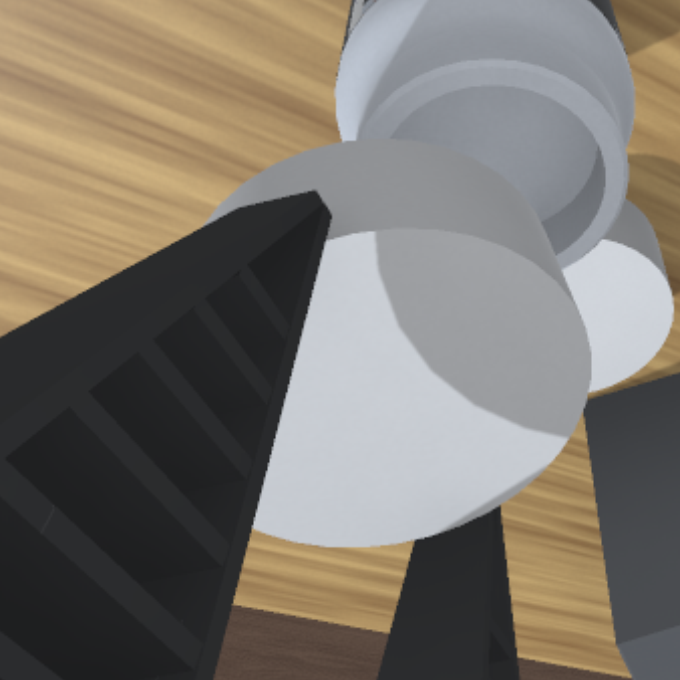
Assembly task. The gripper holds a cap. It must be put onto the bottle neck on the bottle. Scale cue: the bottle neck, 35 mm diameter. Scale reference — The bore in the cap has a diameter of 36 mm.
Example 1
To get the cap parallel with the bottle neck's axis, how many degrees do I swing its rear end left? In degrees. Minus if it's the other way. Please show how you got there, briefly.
Leading end at [378, 295]
10 mm back along its center line: [387, 348]
If it were straight, that would be at [373, 355]
The difference has a component of 13.7 px right
At about 9.88 px/mm, that's 13.7 / 9.88 = 1.4 mm
Its rear end leans asin(1.4 / 10) = 8° that way, so its leading end points left
Final answer: 8
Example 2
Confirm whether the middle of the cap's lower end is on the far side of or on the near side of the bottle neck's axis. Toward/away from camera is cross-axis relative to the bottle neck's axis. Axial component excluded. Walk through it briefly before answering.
Leading end at [378, 295], bottle neck at [494, 184]
Gap along the axis ≈ 17.5 mm
Pushed straight on, it lands at [386, 209]
Its miss has a component of 26.8 px to the far side
Scale that way ≈ 6.48 px/mm
Offset = 26.8 / 6.48 = 4.1 mm
Final answer: Far side
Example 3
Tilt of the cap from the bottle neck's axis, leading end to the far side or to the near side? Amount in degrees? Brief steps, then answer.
If it were straight, the cap would be seen about 39° from end-on
It's seen about 35° from end-on
Its rear end leans 39 - 35 = 4° to the near side, so its leading end points to the far side
Final answer: 4° to the far side
